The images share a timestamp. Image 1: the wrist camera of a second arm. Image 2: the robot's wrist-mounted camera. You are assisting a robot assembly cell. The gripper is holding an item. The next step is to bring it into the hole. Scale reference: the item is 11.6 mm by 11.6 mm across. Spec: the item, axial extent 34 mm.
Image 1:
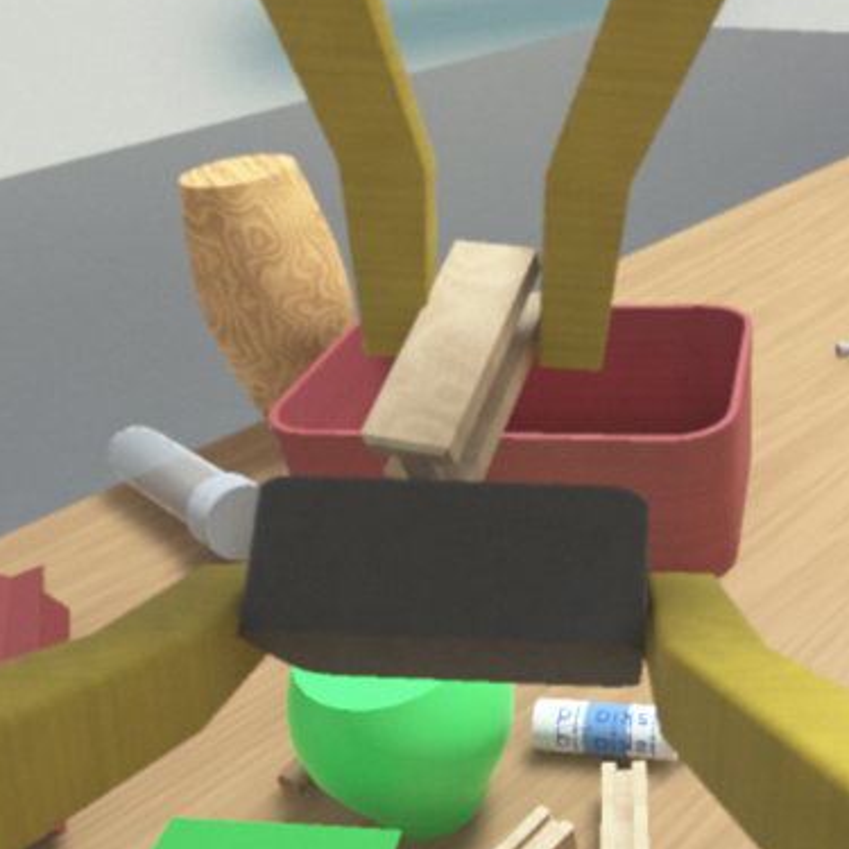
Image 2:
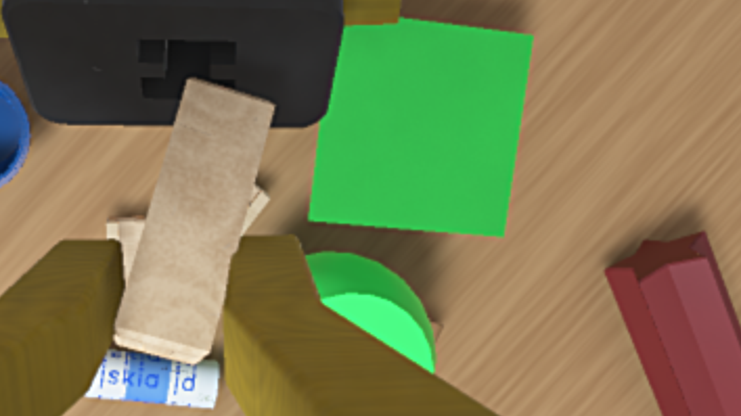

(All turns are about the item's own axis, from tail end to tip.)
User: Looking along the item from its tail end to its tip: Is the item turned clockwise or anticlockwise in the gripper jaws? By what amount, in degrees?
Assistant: clockwise, 12 degrees
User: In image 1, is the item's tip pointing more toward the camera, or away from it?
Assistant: toward
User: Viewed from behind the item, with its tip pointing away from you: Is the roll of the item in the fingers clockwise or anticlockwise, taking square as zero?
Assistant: clockwise
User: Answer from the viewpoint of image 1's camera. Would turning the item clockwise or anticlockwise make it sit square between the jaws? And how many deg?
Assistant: clockwise, 12 degrees
